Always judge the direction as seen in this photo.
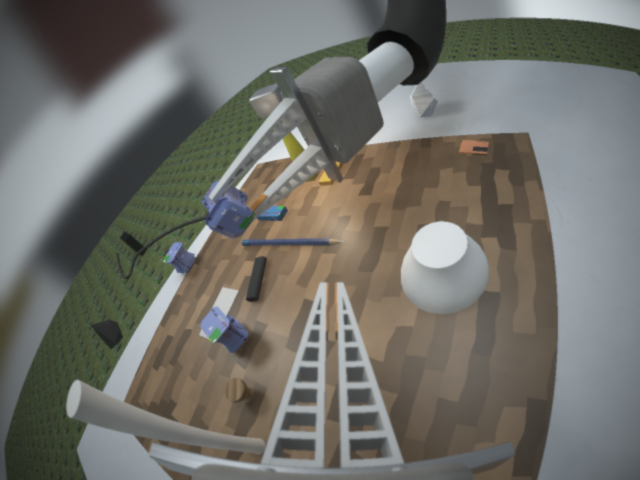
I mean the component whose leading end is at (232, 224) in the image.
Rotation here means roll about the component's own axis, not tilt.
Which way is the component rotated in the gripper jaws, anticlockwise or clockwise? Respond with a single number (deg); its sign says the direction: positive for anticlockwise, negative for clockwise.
19
